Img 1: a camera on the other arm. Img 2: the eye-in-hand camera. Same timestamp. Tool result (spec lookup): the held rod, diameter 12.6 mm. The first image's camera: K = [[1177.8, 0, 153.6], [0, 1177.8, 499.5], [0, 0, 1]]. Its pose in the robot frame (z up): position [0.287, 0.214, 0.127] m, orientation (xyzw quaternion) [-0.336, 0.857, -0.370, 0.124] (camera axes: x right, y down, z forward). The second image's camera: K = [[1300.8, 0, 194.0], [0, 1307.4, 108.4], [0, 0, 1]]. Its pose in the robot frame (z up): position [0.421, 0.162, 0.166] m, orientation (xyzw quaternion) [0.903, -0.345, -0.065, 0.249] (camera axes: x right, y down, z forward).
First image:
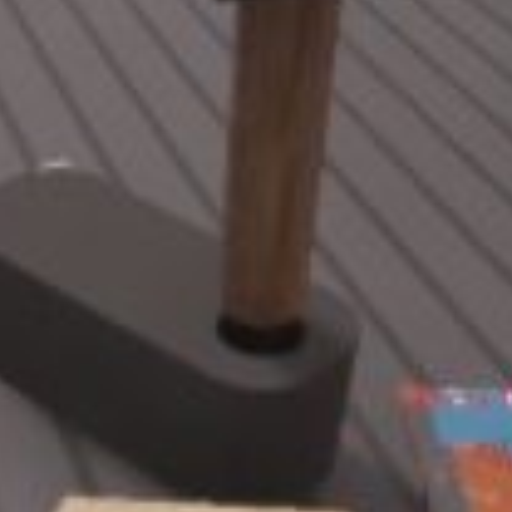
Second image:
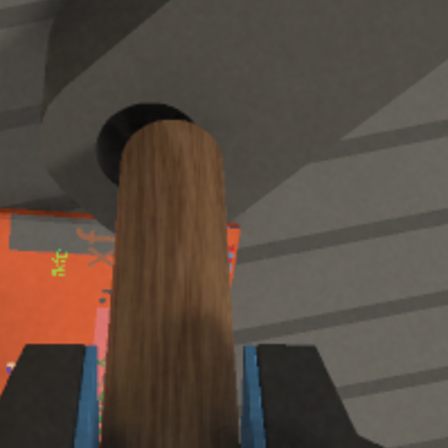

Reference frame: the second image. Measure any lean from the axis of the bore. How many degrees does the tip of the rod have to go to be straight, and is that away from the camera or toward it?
2°, toward the camera

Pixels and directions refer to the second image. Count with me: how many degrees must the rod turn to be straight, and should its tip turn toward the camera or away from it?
2 degrees, toward the camera.

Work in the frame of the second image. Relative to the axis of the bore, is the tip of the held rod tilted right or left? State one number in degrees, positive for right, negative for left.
2

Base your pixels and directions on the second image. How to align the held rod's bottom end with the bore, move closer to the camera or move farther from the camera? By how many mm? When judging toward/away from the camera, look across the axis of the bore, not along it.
0.3 mm closer

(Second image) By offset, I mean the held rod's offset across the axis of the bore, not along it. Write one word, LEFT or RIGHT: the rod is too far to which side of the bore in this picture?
RIGHT
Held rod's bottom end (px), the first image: (261, 299)
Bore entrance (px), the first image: (261, 329)
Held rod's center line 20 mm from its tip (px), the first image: (272, 177)
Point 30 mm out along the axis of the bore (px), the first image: (284, 138)
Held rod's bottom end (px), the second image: (171, 164)
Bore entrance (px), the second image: (149, 149)
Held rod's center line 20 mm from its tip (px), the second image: (171, 256)
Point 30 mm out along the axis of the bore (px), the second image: (156, 298)
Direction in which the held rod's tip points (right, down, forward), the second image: [-0.01, -0.46, 0.89]
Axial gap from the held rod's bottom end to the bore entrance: 3.4 mm
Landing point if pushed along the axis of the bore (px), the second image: (170, 150)
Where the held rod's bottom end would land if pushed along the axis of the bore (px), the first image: (259, 318)
